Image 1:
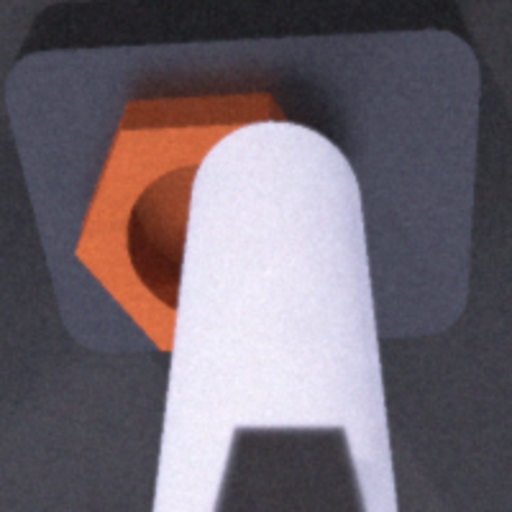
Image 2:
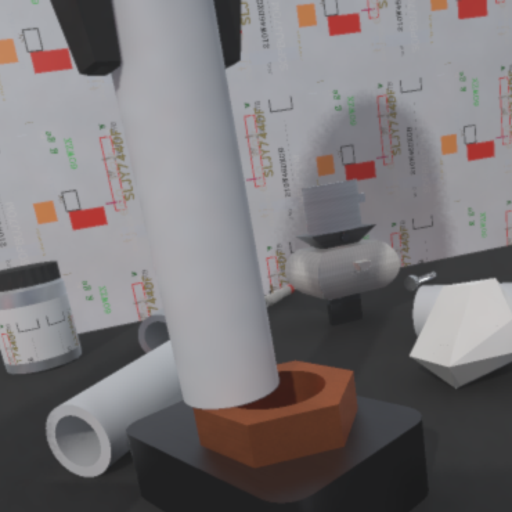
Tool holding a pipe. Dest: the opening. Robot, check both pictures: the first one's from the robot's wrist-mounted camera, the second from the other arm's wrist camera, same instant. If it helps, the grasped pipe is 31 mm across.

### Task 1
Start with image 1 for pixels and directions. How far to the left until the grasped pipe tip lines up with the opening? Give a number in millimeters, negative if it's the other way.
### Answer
11.8
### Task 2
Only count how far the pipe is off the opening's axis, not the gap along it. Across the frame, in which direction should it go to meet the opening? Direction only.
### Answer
left
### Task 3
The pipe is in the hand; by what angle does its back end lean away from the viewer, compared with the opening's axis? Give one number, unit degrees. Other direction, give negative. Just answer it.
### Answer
-0.8
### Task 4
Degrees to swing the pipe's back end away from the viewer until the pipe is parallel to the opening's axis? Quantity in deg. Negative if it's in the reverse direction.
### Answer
0.8
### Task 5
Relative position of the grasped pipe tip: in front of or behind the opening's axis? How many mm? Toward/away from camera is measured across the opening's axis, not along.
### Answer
8.8 mm in front
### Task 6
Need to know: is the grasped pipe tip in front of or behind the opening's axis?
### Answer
In front
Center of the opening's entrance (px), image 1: (211,246)
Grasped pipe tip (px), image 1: (276,208)
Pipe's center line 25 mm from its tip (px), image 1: (276,277)
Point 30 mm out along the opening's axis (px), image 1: (203,334)
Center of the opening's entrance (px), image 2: (274,388)
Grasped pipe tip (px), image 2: (231,388)
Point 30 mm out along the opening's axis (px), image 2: (259,294)
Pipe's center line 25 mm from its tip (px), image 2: (216,313)
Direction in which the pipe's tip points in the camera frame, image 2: [0.18, 0.95, 0.25]
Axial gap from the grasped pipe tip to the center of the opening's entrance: 0.4 mm
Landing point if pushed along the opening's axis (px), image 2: (231,389)
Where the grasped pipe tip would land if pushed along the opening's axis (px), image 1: (276,207)
